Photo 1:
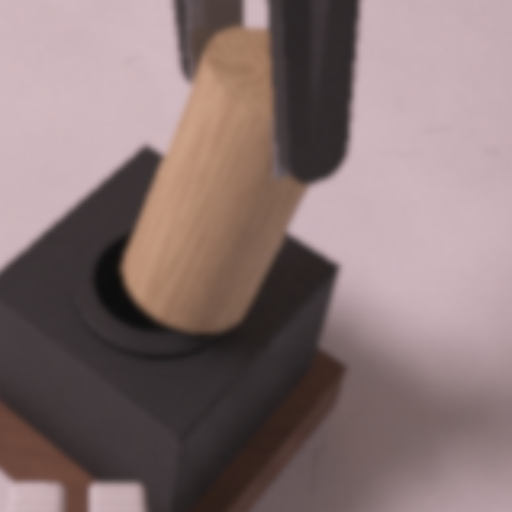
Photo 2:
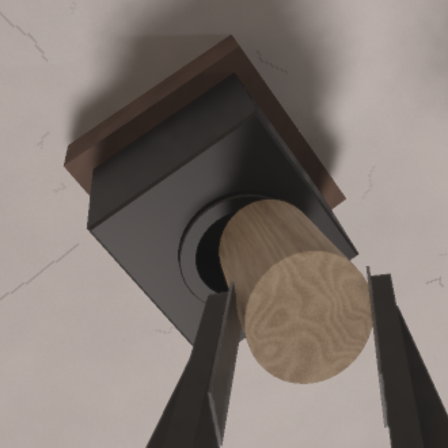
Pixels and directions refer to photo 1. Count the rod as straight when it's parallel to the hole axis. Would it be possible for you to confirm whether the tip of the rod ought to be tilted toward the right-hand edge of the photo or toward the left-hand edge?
It ought to be tilted toward the right-hand edge.
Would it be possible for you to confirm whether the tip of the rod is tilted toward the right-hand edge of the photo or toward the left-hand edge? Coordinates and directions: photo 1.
It is tilted toward the left-hand edge.
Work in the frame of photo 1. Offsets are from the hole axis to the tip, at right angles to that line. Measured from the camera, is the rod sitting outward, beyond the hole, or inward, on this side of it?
Inward
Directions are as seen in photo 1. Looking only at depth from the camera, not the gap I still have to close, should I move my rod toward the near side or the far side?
Toward the far side.
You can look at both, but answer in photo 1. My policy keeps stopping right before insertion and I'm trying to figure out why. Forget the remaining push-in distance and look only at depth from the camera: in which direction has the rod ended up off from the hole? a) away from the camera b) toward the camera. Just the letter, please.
b
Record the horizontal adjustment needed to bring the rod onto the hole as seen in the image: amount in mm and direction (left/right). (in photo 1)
5.5 mm left
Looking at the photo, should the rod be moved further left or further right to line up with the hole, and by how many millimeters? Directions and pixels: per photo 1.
Further left, 5.5 mm
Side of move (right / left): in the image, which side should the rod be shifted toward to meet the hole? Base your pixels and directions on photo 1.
Left
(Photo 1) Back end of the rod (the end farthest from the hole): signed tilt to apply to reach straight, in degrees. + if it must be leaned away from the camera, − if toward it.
-7°
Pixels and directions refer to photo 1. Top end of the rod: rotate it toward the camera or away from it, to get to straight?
Toward
